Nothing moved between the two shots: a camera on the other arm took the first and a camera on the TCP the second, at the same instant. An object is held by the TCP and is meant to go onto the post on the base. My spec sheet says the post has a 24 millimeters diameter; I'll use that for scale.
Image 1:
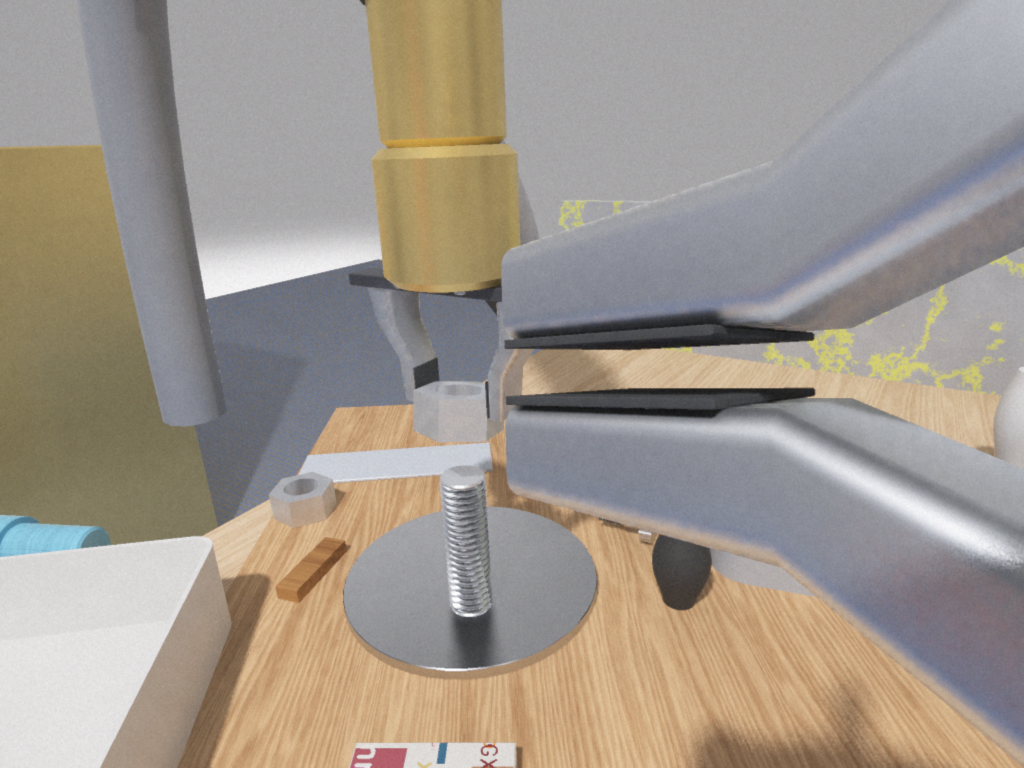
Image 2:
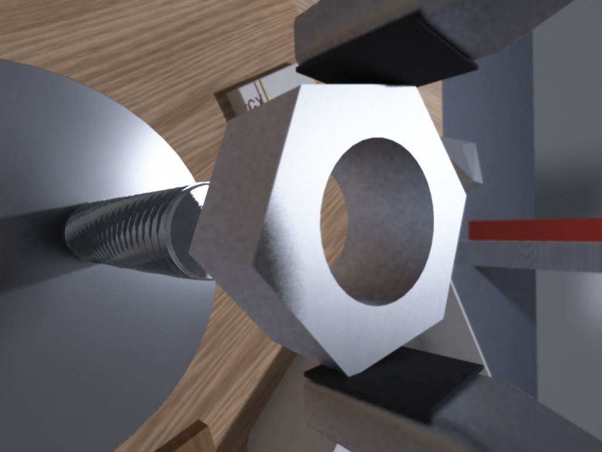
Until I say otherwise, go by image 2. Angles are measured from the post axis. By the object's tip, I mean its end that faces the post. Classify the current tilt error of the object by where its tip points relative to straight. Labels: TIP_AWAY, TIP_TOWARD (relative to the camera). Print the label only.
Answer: TIP_AWAY
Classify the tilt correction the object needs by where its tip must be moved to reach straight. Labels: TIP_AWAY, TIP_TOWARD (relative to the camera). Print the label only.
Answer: TIP_TOWARD
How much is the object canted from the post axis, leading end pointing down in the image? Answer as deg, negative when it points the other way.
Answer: -1
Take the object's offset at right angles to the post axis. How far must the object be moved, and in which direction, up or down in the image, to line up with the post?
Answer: 1.7 mm down
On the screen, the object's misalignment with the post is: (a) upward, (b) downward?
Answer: (a) upward
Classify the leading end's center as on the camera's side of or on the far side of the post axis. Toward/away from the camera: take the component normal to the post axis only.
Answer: Far side
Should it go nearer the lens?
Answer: Yes
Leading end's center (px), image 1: x=459, y=430
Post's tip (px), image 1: x=462, y=475
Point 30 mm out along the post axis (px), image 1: x=458, y=421
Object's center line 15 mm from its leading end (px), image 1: x=459, y=400
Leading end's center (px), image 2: x=301, y=221
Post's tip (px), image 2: x=214, y=231
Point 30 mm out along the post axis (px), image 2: x=307, y=231
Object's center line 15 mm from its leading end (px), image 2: x=357, y=221
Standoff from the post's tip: 26.4 mm
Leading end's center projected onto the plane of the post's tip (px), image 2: x=221, y=224
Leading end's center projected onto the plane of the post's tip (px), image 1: x=462, y=477
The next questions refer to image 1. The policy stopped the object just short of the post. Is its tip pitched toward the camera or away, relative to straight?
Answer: Its tip is pitched toward the camera.
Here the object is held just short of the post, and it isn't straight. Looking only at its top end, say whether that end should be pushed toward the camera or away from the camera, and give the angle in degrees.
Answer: Toward the camera, 8°
